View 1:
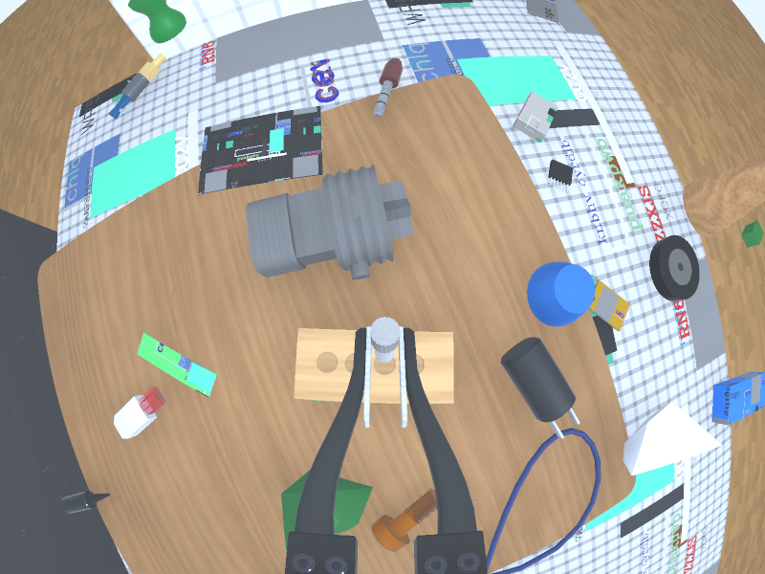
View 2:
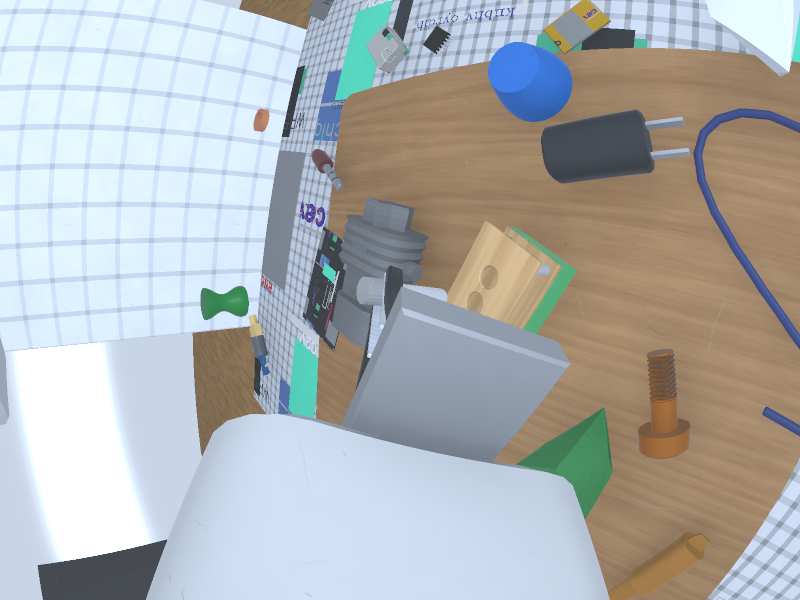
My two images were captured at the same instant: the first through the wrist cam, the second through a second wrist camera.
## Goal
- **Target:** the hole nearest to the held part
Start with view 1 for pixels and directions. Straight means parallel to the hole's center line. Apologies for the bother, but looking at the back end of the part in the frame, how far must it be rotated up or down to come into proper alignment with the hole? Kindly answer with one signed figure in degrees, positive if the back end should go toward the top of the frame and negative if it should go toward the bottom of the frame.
-6°
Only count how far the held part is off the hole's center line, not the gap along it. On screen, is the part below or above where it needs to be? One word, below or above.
above
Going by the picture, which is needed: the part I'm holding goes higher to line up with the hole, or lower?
lower
